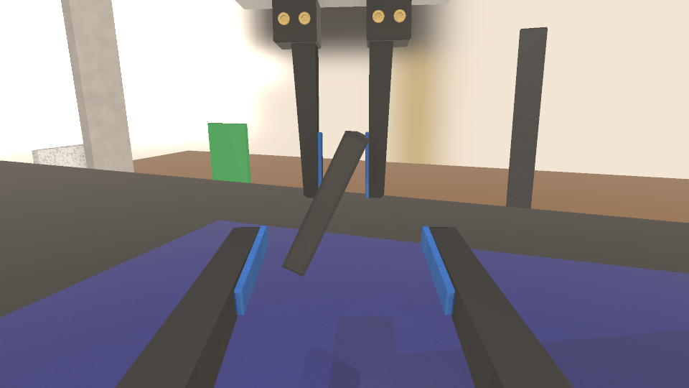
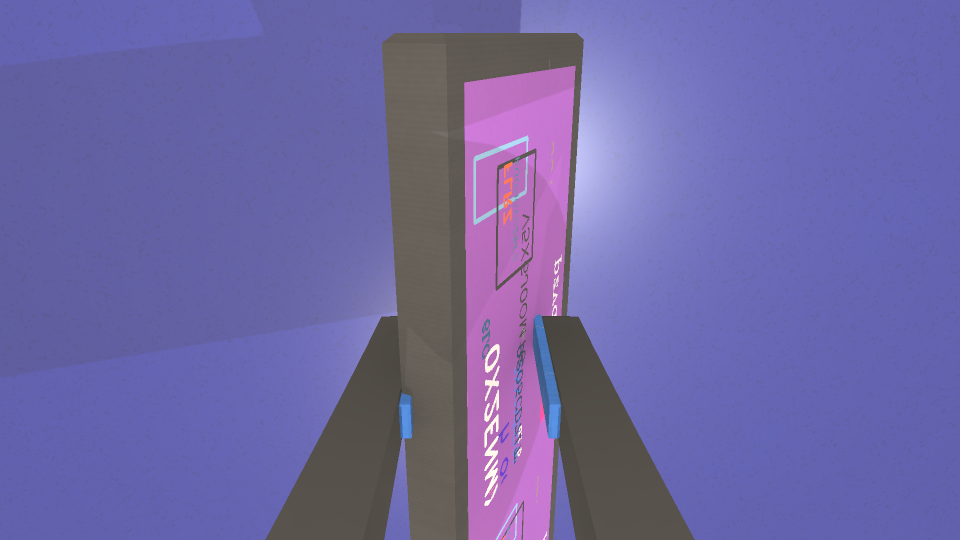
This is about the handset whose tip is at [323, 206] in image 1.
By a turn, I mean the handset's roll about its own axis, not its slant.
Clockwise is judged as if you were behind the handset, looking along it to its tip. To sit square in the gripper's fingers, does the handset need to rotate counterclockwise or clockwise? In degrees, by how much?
Clockwise, 26°

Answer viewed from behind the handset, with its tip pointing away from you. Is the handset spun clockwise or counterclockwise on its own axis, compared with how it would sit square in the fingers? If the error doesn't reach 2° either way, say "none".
Counterclockwise
